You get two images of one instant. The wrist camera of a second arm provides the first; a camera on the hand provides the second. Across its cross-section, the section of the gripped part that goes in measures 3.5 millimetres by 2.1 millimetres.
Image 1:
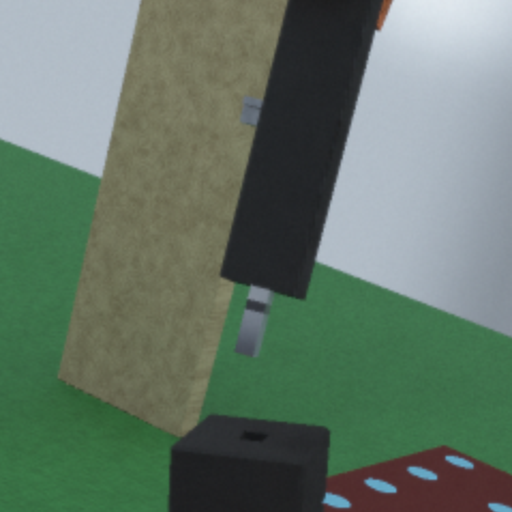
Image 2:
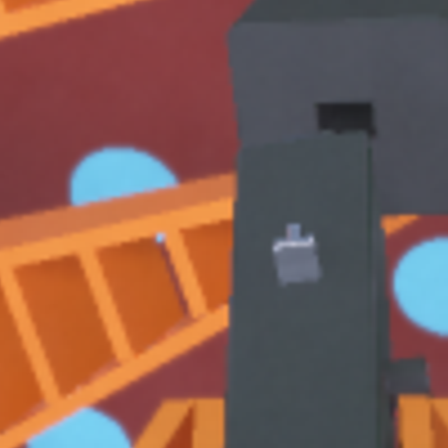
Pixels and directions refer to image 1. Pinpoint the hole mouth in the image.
[253, 435]

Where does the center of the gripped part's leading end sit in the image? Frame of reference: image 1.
[246, 354]

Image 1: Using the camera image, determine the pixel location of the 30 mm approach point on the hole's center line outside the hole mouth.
[270, 145]

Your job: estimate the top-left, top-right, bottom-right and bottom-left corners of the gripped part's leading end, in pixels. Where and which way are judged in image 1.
[234, 352], [239, 352], [258, 357], [252, 357]

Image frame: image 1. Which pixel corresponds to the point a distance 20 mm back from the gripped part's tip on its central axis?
[294, 164]

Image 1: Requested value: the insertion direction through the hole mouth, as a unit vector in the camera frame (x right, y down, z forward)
[-0.05, 0.94, 0.34]

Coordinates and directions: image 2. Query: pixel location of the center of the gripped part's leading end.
[311, 145]

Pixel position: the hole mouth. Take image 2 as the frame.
[345, 121]

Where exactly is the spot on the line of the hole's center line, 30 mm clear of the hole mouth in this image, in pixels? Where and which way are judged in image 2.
[244, 279]

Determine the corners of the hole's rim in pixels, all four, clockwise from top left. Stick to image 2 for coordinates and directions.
[316, 105], [372, 103], [375, 137], [319, 139]

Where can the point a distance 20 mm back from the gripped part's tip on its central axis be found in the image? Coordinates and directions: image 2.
[311, 296]

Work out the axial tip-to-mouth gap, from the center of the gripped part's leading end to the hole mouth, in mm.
8.8 mm

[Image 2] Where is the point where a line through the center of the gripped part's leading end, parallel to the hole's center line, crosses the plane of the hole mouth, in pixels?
[337, 105]

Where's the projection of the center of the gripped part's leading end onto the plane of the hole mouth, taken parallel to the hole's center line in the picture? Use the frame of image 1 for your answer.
[241, 435]

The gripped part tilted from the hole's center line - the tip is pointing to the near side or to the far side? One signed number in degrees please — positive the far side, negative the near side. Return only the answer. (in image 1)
-9

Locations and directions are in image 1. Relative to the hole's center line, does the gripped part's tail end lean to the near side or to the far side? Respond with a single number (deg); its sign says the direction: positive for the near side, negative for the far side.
-9

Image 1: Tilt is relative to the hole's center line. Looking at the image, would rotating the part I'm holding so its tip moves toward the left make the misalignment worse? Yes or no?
Yes

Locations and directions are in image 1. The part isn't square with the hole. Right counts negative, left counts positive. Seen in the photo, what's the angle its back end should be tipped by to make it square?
11°

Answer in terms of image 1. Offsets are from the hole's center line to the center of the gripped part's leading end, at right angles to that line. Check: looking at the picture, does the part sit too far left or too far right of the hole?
Too far left

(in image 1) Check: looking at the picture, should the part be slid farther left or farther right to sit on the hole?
Farther right

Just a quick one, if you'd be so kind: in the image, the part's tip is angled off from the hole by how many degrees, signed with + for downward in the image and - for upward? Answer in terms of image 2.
-8°

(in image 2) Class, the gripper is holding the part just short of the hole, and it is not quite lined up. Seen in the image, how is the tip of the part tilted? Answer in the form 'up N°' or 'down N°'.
up 8°
